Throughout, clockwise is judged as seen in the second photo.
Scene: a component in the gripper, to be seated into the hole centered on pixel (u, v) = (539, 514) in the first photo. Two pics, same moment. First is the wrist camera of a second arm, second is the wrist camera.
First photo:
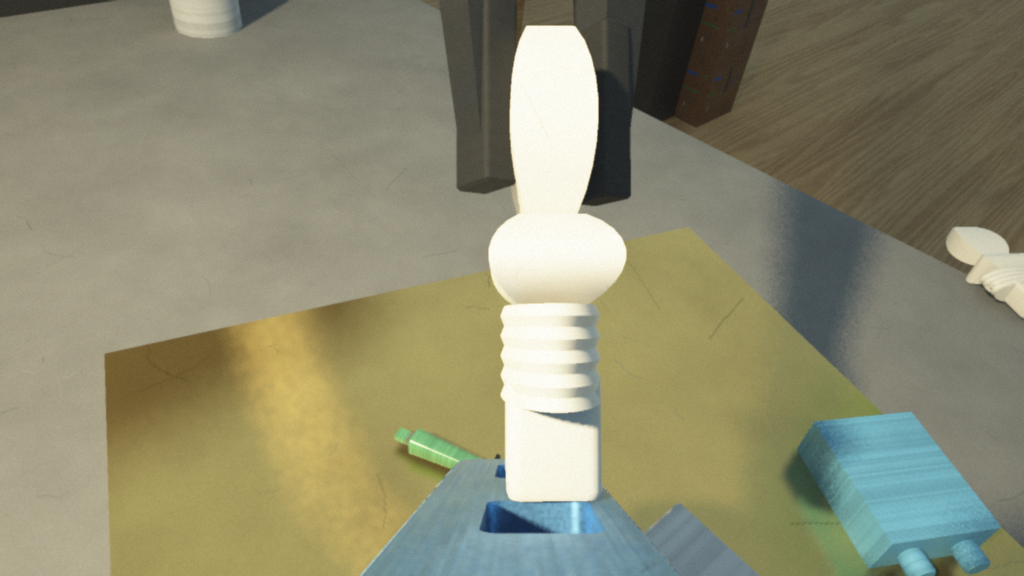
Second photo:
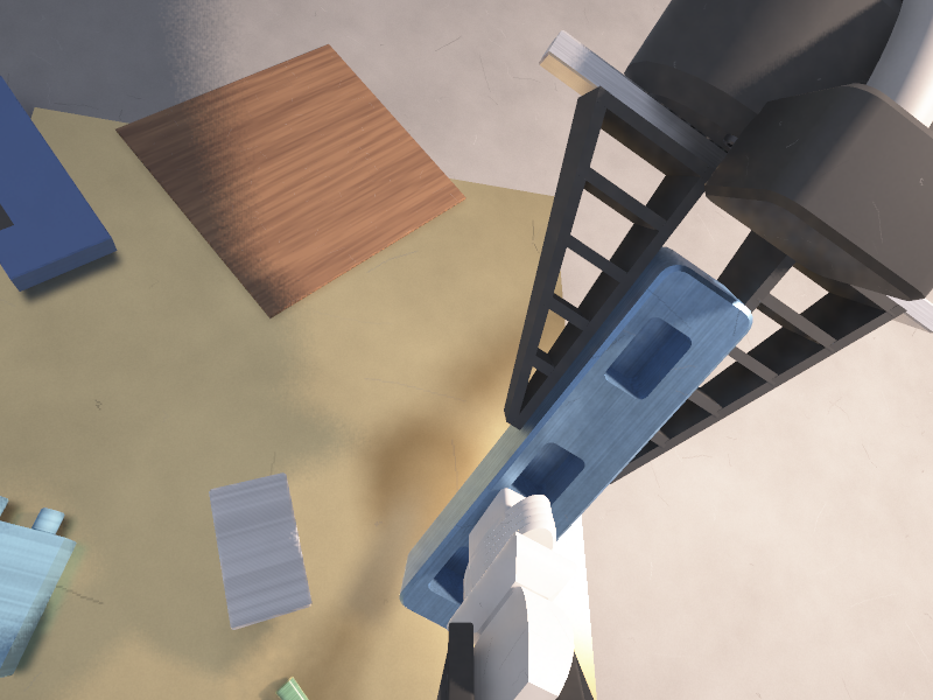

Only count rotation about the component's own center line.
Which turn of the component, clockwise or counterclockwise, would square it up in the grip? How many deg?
31 deg counterclockwise
